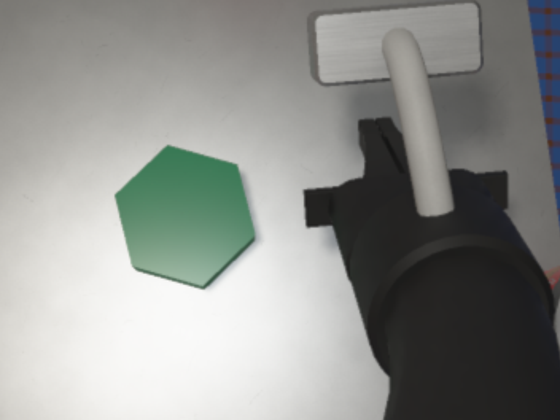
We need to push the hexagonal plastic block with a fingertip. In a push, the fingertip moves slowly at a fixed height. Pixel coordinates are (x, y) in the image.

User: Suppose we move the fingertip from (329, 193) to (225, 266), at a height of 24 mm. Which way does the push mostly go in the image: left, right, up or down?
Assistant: left

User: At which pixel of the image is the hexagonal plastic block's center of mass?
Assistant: (186, 218)

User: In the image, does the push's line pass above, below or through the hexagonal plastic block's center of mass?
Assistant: Below it

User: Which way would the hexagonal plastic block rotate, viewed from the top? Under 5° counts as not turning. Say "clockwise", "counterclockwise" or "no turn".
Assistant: clockwise
